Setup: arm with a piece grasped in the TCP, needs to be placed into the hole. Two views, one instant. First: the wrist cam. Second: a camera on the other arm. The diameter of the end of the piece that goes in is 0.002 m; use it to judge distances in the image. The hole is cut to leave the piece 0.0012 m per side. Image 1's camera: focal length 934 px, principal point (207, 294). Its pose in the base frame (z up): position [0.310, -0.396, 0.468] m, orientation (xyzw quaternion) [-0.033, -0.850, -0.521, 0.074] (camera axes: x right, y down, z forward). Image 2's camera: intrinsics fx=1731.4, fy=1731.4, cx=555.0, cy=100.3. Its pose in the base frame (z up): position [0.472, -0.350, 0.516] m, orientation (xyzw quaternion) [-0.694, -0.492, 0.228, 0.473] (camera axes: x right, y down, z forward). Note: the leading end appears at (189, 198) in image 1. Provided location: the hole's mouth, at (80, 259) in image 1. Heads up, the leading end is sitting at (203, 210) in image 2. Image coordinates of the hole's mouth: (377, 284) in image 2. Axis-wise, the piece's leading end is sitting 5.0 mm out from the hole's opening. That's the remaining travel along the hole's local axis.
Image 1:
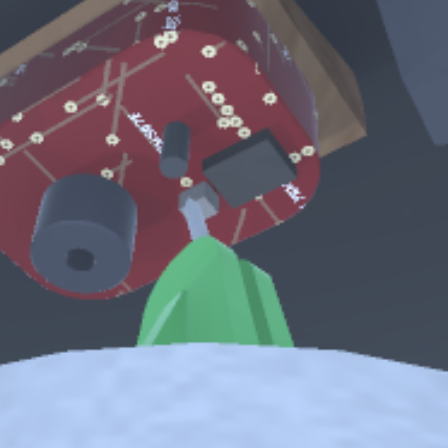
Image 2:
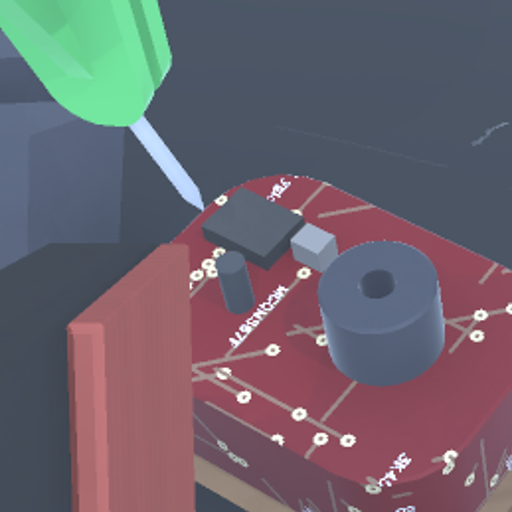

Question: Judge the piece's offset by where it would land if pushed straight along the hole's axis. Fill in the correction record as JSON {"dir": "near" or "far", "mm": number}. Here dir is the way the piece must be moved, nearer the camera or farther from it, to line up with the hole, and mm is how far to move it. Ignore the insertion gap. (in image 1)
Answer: {"dir": "far", "mm": 18.1}
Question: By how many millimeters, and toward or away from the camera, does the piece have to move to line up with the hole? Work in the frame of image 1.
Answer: 18.1 mm away from the camera.
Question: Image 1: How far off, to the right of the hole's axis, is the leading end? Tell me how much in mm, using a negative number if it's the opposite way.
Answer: 12.9
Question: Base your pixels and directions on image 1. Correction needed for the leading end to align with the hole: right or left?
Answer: left
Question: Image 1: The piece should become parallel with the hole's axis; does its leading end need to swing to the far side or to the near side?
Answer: near side
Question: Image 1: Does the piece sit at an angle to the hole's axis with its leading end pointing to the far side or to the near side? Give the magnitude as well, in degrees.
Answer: far side, 18.1 degrees
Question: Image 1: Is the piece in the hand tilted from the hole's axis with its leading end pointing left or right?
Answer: left
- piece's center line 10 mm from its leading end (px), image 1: (199, 233)
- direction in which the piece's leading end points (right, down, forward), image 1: [-0.13, -0.48, 0.87]
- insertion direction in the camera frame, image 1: [0.04, -0.72, 0.69]
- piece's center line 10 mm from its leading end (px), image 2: (160, 153)
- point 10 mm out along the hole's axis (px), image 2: (367, 227)
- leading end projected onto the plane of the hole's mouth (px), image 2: (211, 237)
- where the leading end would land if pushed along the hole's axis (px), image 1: (191, 173)
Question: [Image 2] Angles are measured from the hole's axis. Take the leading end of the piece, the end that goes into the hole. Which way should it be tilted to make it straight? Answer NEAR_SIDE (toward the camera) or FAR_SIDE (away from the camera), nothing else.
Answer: FAR_SIDE
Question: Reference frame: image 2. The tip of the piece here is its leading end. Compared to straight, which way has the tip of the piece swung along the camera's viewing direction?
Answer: Toward the camera
